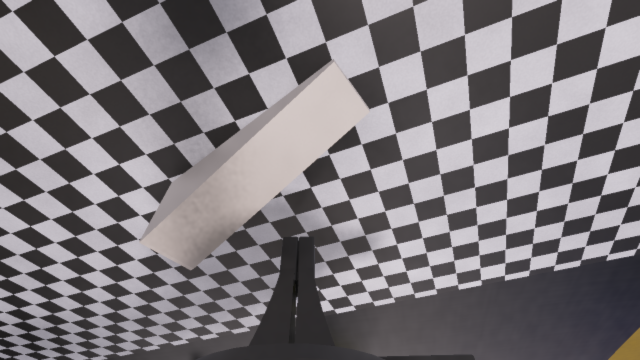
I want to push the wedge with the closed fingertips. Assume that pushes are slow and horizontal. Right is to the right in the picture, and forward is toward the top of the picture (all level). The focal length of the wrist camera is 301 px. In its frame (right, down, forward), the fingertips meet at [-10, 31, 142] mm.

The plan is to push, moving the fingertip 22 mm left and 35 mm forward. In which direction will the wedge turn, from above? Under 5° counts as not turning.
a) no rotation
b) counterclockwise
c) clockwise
b

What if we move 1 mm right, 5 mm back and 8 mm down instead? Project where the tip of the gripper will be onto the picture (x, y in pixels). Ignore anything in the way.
[302, 239]

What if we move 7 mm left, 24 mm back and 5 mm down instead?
[288, 266]
